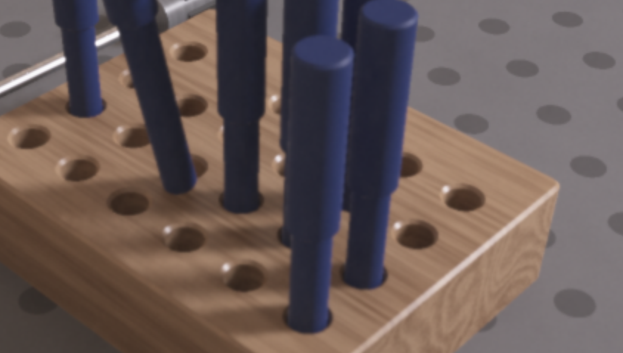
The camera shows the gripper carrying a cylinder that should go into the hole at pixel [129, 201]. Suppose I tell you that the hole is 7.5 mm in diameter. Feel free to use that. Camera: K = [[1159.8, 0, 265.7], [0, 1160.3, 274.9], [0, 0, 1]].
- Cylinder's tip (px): (179, 181)
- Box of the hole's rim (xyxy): [110, 189, 148, 213]
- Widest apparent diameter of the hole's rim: 39 px
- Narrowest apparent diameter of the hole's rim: 24 px
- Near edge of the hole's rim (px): (129, 213)
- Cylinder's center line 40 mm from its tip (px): (135, 21)
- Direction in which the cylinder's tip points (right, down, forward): [0.13, 0.62, 0.78]
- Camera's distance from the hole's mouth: 22.7 cm
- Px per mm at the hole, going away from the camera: 3.2
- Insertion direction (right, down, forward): [-0.02, 0.74, 0.68]
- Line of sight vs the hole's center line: 51°
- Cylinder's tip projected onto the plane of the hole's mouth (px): (179, 185)

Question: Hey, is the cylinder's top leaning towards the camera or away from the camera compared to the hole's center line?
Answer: Towards

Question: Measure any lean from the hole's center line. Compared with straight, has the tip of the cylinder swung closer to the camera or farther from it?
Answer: farther

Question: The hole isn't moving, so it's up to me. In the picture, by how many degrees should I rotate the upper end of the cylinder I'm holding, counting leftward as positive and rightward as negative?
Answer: -9°

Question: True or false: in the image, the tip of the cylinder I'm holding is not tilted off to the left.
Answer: True

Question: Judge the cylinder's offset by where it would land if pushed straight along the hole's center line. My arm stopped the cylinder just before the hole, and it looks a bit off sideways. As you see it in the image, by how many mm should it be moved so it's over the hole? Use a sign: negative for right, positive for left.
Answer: +10 mm

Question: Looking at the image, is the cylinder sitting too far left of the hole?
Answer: No

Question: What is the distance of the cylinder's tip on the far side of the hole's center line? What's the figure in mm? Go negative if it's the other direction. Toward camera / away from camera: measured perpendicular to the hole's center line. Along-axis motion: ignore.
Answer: 4
